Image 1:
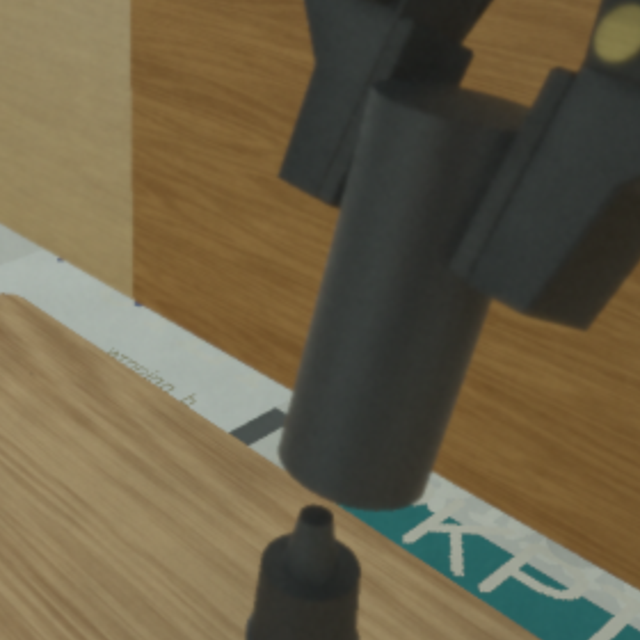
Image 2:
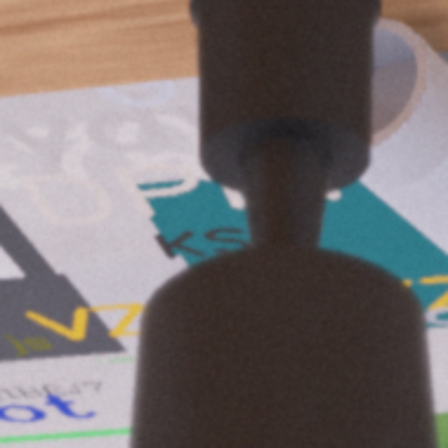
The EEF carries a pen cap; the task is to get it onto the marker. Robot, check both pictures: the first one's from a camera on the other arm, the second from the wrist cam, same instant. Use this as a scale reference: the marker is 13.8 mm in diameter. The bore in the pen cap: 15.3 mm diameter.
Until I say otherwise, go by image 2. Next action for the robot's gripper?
Swing the pen cap's tail end 10° away from the camera, pivoting on its leading end. Move the pen cap 4.5 mm away from the camera. Then slide it straight on.
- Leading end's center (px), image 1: (350, 467)
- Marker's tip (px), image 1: (316, 515)
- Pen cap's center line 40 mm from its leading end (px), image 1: (449, 142)
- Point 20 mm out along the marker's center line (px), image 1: (332, 377)
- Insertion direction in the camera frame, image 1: [0.02, 0.84, 0.54]
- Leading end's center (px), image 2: (283, 326)
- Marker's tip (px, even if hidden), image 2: (285, 269)
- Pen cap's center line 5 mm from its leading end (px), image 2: (283, 402)
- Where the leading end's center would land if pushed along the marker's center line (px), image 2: (283, 240)
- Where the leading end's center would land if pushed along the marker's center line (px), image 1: (345, 503)
